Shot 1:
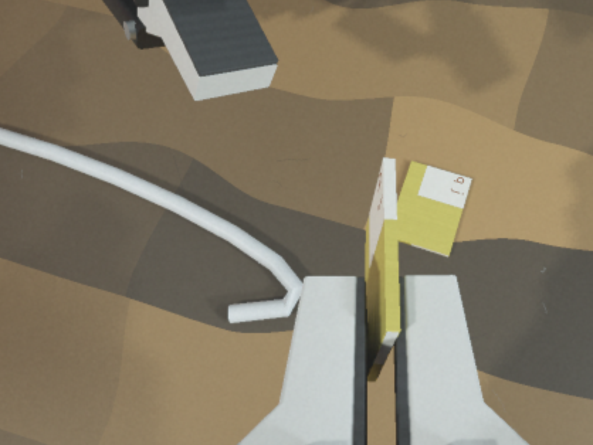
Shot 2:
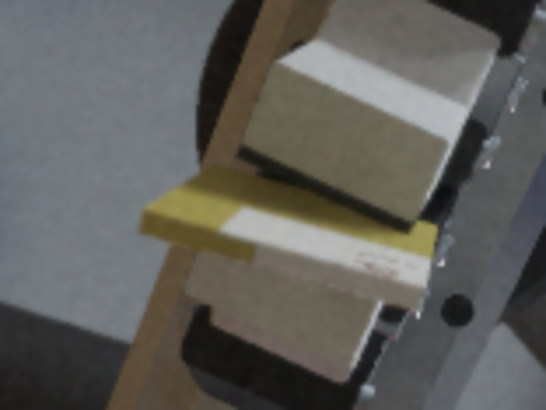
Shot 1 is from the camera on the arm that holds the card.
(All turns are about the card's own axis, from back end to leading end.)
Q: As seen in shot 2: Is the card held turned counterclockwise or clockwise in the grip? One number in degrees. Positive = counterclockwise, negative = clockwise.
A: 9
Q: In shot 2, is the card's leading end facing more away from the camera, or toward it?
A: toward
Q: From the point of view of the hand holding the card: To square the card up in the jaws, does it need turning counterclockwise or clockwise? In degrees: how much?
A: counterclockwise, 9 deg
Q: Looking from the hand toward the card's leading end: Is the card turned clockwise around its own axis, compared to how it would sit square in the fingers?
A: yes
